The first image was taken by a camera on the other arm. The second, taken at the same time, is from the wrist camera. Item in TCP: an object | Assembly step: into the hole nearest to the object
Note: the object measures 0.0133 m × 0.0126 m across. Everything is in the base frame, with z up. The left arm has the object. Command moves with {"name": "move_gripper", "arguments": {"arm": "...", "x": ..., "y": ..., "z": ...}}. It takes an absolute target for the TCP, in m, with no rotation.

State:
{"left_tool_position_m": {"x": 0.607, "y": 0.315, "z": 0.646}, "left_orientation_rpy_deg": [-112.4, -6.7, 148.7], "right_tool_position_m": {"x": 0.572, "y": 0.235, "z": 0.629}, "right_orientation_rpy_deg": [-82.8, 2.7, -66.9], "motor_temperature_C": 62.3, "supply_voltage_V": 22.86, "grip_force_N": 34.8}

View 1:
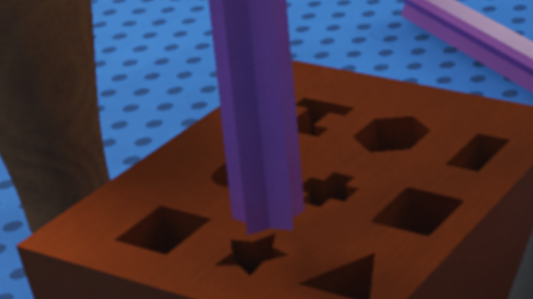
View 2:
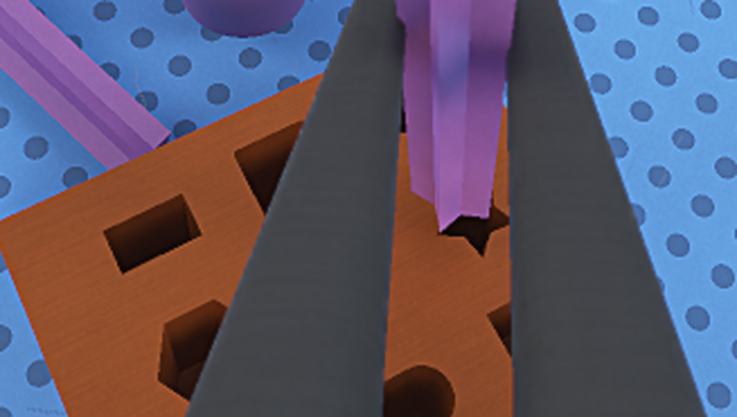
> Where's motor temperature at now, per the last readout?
62.3 C
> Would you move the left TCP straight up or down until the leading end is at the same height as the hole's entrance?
{"name": "move_gripper", "arguments": {"arm": "left", "x": 0.607, "y": 0.315, "z": 0.639}}
